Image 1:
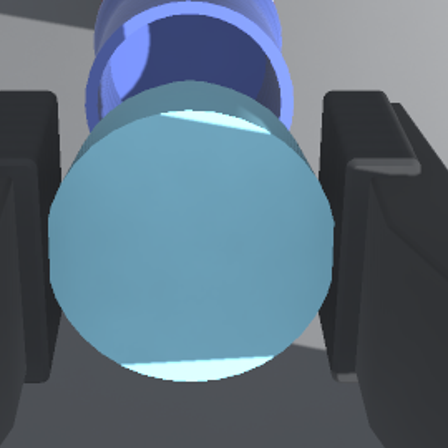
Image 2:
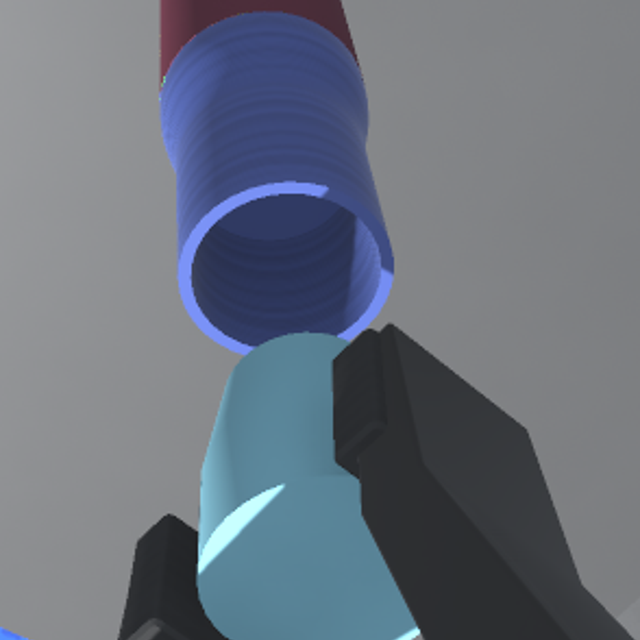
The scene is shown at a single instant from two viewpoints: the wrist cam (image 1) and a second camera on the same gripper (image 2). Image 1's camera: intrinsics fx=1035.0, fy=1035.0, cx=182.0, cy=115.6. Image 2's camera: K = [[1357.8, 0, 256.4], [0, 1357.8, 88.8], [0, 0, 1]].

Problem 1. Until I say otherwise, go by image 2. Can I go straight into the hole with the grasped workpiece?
Yes. It's lined up and straight, so guide it straight in.
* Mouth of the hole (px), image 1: [189, 104]
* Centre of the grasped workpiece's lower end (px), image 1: [190, 159]
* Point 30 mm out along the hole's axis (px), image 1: [190, 171]
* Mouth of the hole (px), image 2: [286, 274]
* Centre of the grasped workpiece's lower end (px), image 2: [303, 396]
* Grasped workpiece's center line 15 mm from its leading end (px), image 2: [316, 485]
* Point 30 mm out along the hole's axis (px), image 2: [306, 422]
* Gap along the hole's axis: 25.5 mm
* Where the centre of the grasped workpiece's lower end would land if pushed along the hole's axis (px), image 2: [286, 274]
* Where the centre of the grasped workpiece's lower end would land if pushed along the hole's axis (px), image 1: [189, 104]
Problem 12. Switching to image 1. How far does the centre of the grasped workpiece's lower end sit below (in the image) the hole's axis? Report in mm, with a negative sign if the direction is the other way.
0.0
